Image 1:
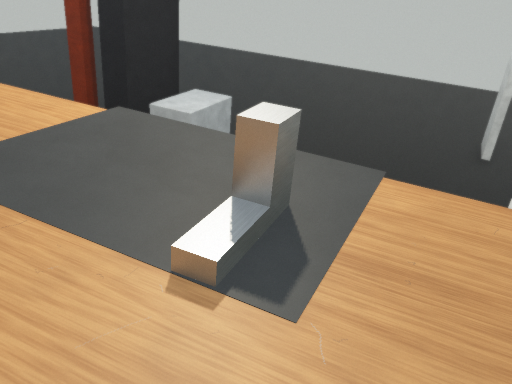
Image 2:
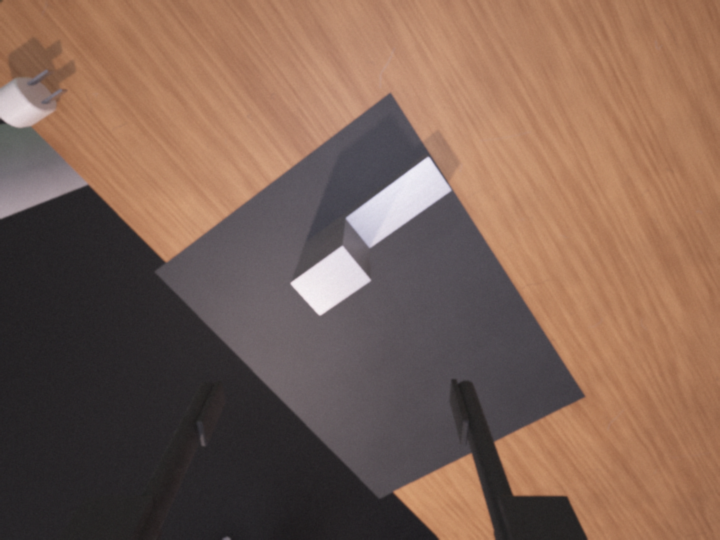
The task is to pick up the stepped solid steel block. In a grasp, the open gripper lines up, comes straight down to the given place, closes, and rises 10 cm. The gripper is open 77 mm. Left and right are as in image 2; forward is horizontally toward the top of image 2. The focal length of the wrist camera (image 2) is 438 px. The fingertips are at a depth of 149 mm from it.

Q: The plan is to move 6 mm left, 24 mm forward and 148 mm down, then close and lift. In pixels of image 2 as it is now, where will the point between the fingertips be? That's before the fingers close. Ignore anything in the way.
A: (340, 205)

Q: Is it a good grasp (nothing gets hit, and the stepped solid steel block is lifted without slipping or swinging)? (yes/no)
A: no

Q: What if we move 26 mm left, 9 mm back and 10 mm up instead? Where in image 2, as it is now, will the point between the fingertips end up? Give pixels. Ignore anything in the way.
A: (257, 433)

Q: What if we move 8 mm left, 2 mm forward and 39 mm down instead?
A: (322, 325)

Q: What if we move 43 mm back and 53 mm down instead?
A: (344, 388)

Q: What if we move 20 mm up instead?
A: (332, 434)
